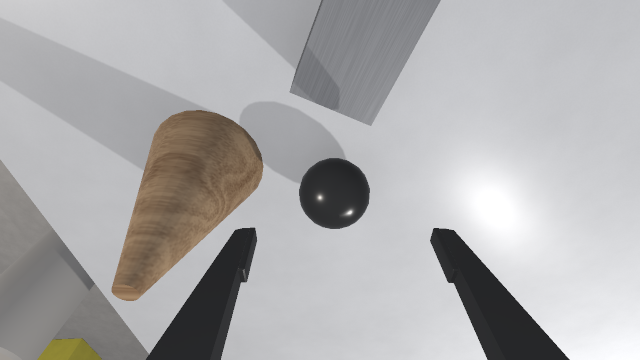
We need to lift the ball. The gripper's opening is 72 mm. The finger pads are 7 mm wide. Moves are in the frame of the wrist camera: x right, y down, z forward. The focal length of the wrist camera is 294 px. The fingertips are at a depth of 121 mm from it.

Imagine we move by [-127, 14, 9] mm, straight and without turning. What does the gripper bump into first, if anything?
The cone
